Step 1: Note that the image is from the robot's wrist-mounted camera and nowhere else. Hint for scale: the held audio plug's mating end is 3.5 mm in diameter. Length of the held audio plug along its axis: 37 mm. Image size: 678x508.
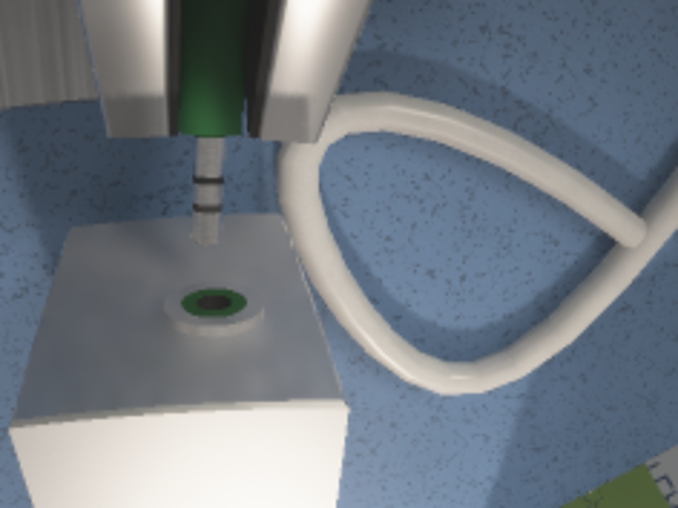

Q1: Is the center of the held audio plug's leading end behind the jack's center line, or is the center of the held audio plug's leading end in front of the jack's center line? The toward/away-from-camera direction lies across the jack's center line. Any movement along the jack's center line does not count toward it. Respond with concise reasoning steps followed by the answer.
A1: Tip at (206, 241), jack at (214, 302)
Gap along the axis ≈ 4.1 mm
Pushed straight in, it lands at (208, 271)
Its miss has a component of 31.6 px away from the viewer
Scale that way ≈ 3.61 px/mm
Offset = 31.6 / 3.61 = 8.8 mm
Answer: behind

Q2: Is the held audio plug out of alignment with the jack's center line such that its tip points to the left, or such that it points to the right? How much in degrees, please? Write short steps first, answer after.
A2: Tip at (206, 241)
20 mm back along its center line: (211, 82)
If it were straight, that would be at (195, 84)
The difference has a component of 15.7 px to the right
At about 9.58 px/mm, that's 15.7 / 9.58 = 1.6 mm
Its tail end leans asin(1.6 / 20) = 5° that way, so its tip points to the left
Answer: 5 deg left

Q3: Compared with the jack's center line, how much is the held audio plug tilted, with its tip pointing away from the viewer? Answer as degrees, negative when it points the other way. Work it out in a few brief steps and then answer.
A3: Tip at (206, 241)
20 mm back along its center line: (211, 82)
If it were straight, that would be at (195, 84)
The difference has a component of 2.3 px away from the viewer
At about 1.36 px/mm, that's 2.3 / 1.36 = 1.7 mm
Its tail end leans asin(1.7 / 20) = 5° that way, so its tip points toward the viewer
Answer: -5

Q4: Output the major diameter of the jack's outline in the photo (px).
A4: 36

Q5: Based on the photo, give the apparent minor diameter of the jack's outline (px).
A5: 16

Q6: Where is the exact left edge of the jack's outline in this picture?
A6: (196, 303)
